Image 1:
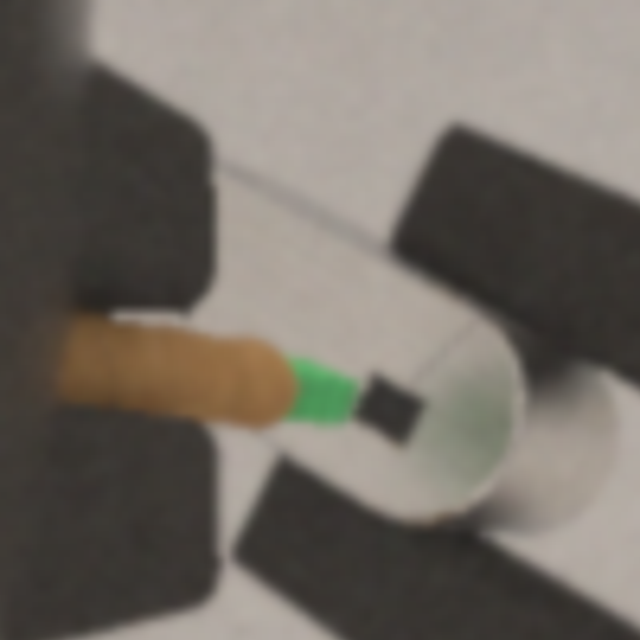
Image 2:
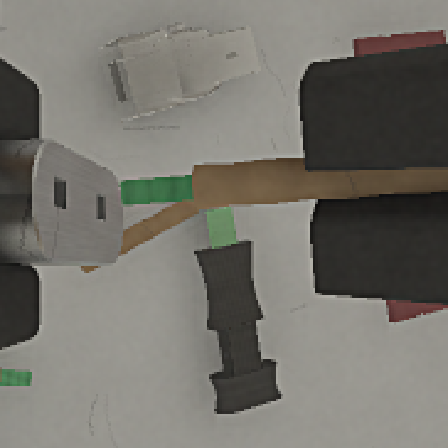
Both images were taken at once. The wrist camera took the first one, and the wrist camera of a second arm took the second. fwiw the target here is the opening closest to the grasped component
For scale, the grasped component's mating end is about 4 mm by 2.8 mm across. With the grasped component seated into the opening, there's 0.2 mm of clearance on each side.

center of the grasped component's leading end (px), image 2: x=124, y=192
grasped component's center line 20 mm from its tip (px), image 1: x=128, y=369
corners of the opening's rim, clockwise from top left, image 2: x=54, y=176, x=66, y=181, x=66, y=208, x=54, y=205
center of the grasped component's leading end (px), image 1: x=326, y=392
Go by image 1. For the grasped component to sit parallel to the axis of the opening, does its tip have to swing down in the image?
yes
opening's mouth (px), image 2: x=60, y=193
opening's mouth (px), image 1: x=387, y=409
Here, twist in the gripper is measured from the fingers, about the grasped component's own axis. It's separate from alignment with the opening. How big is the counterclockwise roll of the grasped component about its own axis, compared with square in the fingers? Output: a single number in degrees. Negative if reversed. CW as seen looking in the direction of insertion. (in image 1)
-23
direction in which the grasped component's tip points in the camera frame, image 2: [-0.98, 0.06, 0.17]
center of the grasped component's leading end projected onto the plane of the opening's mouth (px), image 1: x=387, y=408
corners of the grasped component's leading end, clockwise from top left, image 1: x=307, y=358, x=362, y=382, x=346, y=427, x=292, y=403
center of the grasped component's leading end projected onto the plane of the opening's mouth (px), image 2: x=60, y=193
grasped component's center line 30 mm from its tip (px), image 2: x=393, y=171
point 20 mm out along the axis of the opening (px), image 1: x=212, y=366
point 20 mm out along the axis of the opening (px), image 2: x=232, y=190
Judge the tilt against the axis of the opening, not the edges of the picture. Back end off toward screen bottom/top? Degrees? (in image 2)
Toward screen top, 4°
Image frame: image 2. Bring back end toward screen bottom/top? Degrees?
Toward screen bottom, 4°
